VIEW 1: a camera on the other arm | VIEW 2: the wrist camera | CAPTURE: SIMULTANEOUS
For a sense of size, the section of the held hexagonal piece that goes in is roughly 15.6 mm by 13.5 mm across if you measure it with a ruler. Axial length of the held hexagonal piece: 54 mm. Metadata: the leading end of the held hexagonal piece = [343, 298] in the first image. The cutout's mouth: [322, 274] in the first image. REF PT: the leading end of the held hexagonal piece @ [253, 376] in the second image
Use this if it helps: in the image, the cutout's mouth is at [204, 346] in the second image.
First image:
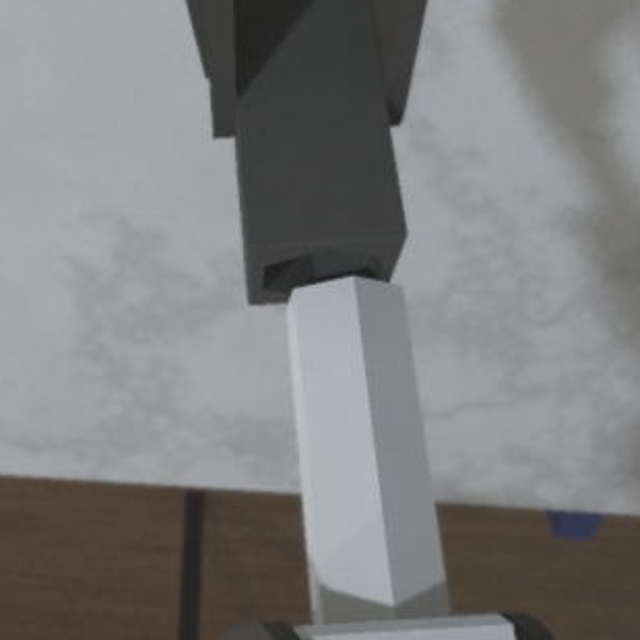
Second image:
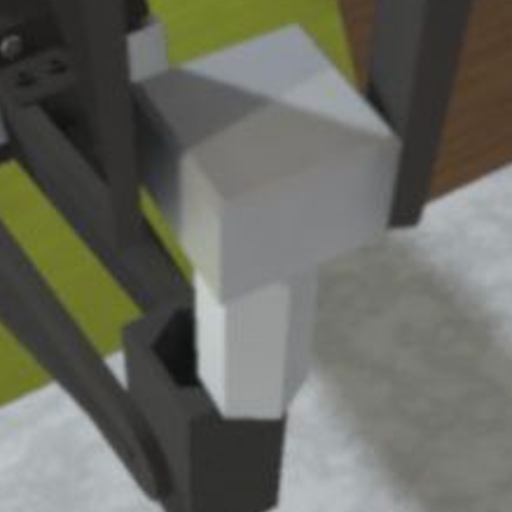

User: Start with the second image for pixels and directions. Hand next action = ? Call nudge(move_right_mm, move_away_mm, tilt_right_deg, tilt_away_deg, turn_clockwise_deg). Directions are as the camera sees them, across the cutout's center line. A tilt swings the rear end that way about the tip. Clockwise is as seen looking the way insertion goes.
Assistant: nudge(-7.2, 5.1, 1, 1, -4)
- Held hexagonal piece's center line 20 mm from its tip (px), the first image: [362, 462]
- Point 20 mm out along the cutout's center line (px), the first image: [343, 448]
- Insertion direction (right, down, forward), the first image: [-0.07, -0.88, 0.47]
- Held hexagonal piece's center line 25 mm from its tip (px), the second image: [256, 270]
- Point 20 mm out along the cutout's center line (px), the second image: [204, 262]
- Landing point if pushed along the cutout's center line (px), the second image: [253, 377]
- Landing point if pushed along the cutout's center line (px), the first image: [342, 296]
